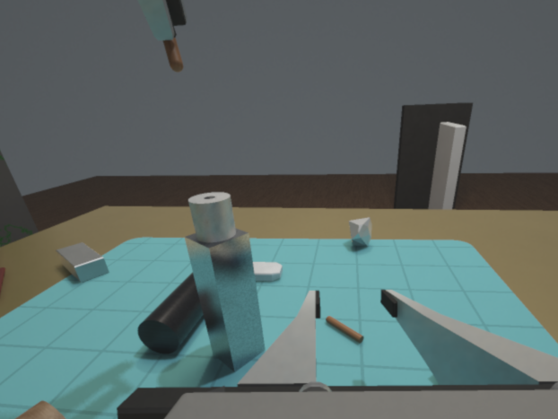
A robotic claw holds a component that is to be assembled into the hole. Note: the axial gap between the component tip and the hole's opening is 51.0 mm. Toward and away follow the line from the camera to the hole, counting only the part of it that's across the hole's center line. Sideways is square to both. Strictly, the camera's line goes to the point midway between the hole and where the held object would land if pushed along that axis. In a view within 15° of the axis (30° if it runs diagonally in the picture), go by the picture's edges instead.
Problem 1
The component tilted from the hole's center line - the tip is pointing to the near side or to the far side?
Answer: Near side

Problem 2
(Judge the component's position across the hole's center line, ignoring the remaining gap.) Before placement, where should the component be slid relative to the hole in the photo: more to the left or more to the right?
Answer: It should be slid more to the right.

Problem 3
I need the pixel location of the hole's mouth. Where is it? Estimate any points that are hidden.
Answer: [209, 197]

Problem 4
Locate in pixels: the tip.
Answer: [178, 70]

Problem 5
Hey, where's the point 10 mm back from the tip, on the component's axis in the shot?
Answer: [171, 47]

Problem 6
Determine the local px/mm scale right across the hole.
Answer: 2.2

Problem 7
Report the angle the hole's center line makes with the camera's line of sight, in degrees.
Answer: 76°

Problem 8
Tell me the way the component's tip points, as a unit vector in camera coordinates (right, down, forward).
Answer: [0.29, 0.95, -0.08]

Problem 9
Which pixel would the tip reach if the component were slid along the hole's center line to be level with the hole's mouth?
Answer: [203, 198]
